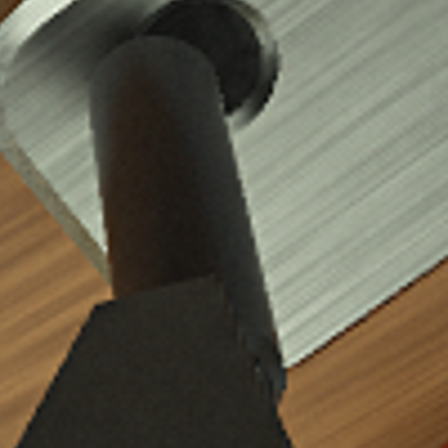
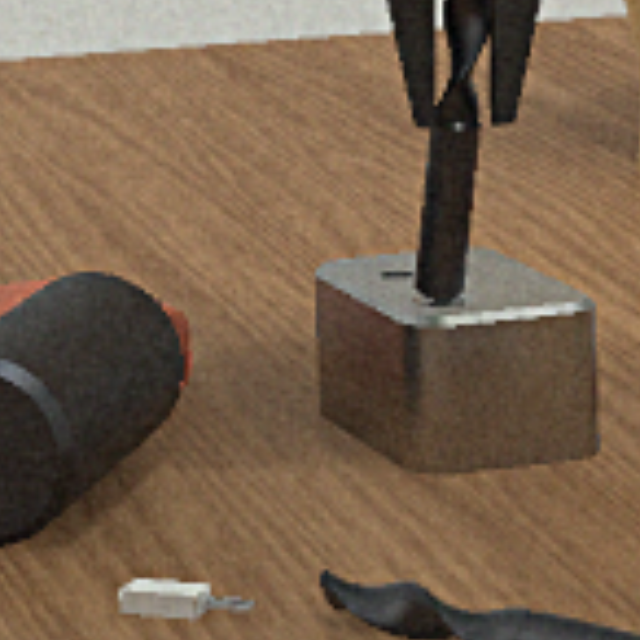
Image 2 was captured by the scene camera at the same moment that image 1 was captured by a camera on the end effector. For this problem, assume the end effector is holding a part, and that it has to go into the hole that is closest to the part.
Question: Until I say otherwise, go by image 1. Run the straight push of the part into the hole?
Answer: No. Tilt the part's back end 7° to the right and 9° toward the top of the picture, pivoting on its leading end. Shift the part 3.7 mm to the right. Then guide it straight in.
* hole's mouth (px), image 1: [201, 69]
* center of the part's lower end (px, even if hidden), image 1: [151, 88]
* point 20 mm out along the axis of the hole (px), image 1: [289, 195]
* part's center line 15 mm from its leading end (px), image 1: [176, 221]
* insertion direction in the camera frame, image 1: [-0.22, -0.47, 0.85]
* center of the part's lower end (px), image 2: [438, 292]
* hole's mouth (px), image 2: [442, 299]
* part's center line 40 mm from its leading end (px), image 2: [462, 62]
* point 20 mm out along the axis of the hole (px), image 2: [438, 180]
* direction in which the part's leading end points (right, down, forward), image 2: [-0.06, 0.95, 0.31]
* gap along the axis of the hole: 1.9 mm
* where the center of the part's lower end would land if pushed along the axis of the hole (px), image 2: [438, 304]
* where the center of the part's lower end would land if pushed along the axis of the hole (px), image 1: [144, 77]
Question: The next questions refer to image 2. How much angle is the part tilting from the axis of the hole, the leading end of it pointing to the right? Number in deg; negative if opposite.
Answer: -7
